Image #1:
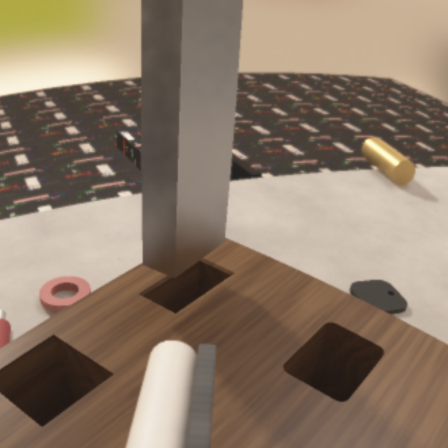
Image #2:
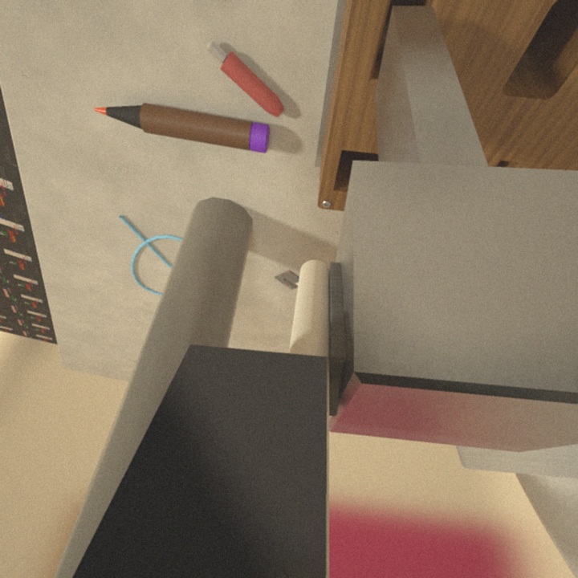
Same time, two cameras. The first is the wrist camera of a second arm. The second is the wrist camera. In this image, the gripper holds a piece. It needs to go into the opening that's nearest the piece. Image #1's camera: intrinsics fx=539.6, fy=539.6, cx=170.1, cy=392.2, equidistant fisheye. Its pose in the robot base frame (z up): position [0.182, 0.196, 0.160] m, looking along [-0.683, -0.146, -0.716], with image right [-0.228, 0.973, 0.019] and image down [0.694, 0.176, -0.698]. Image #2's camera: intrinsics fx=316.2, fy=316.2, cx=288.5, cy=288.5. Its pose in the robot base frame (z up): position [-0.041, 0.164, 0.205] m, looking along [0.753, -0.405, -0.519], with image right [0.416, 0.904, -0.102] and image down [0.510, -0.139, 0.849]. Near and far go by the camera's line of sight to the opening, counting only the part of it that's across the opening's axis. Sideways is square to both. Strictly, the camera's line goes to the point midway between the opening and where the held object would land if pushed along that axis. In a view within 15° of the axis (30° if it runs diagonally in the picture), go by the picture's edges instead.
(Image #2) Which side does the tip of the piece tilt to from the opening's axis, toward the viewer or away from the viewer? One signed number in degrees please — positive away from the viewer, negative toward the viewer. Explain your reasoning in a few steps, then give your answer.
Tip at (400, 57)
50 mm back along its center line: (413, 135)
If it were straight, that would be at (413, 135)
The difference has a component of 0.0 px away from the viewer
At about 2.93 px/mm, that's 0.0 / 2.93 = 0.0 mm
Its back end leans asin(0.0 / 50) = 0° that way
Final answer: 0
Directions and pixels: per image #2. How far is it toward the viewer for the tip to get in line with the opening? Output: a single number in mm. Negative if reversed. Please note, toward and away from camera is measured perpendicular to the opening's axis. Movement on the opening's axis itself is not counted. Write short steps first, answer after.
Image #2: tip at (400, 57), opening at (401, 38)
Image #1: tip at (185, 253), opening at (188, 282)
Let g be the gap along the axis, d the offset away from image #2's camera, and s the offset to the right in image #2
s ≈ -1.6 mm
In image #2 it looks 5.5 mm out along the axis: 0.37 g + 0.93 d + 0.01 s = 5.5
In image #1 it looks 10.4 mm out along the axis: 0.83 g - 0.55 d - 0.08 s = 10.4
Solving: g = 12.9 mm, d = 0.8 mm
Final answer: +0.8
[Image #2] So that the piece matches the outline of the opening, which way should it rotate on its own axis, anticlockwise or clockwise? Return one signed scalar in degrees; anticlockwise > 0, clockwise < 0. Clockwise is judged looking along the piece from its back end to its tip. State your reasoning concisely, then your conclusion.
Across its tip, its midline runs from (382, 56) to (418, 57)
Matched to the opening, that would run from (382, 55) to (417, 59)
So it's rolled about 4° anticlockwise
Final answer: -4
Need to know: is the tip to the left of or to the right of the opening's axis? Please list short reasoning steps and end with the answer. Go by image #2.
Tip at (400, 57), opening at (401, 38)
Gap along the axis ≈ 12.9 mm
Pushed straight in, it lands at (397, 42)
Its miss has a component of 4.6 px to the left
Scale that way ≈ 2.88 px/mm
Offset = 4.6 / 2.88 = 1.6 mm
Final answer: left
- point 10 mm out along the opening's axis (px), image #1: (189, 259)
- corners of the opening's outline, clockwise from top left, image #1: (142, 293), (199, 258), (231, 273), (175, 311)
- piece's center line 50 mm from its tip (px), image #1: (190, 114)
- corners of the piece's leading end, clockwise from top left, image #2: (392, 5), (432, 6), (406, 99), (374, 97)
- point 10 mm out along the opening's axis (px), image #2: (403, 49)
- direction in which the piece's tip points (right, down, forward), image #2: [0.10, -0.85, 0.52]
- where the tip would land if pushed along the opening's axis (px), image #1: (183, 283)
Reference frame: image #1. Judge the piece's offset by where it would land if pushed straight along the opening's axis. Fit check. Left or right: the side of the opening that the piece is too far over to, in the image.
Left
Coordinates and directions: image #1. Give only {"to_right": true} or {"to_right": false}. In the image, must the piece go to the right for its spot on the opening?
{"to_right": true}
